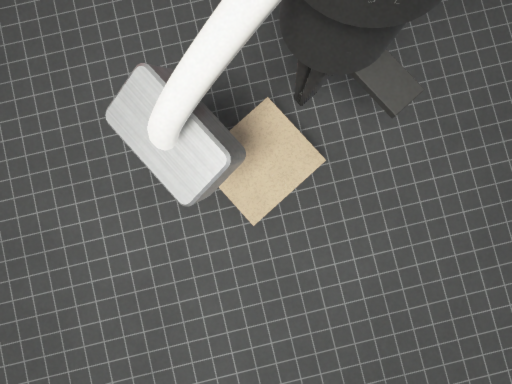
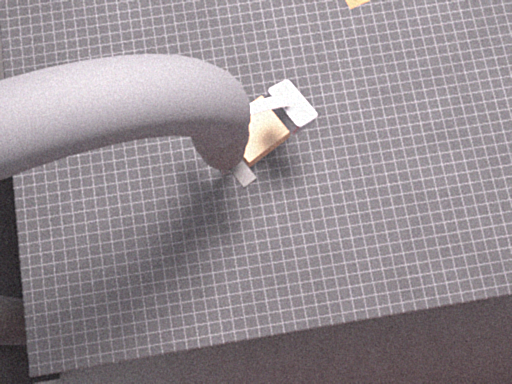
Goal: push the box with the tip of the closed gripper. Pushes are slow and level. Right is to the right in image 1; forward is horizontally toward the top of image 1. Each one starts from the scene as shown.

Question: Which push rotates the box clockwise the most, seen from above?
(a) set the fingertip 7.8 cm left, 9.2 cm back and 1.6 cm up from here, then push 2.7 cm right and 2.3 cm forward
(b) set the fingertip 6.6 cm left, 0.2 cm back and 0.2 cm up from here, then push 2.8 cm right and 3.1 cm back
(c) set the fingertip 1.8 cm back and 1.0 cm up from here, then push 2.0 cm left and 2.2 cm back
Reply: (b)

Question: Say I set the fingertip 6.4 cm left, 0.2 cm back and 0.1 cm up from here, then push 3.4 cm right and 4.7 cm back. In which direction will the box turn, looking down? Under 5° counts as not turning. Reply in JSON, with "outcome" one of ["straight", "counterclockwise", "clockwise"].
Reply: {"outcome": "clockwise"}

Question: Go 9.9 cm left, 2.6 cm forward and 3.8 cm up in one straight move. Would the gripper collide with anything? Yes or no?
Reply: No

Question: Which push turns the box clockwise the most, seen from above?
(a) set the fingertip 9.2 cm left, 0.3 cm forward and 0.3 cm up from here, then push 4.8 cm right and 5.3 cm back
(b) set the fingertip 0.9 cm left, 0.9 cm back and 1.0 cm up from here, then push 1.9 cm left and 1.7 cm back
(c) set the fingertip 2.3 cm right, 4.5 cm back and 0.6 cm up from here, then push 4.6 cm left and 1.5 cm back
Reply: (c)

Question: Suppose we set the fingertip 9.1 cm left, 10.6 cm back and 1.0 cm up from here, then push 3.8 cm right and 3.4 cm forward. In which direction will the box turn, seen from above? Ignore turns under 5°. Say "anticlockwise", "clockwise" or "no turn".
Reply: no turn

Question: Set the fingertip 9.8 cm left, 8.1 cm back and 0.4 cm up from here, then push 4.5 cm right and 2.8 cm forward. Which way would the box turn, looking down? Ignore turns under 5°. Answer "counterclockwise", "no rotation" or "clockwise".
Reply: clockwise

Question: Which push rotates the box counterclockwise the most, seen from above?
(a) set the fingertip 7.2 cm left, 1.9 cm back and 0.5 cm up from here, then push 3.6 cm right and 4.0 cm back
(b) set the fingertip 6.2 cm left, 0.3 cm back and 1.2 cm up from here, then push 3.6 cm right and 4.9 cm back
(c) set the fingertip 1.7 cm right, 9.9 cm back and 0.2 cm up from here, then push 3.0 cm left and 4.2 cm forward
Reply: (c)
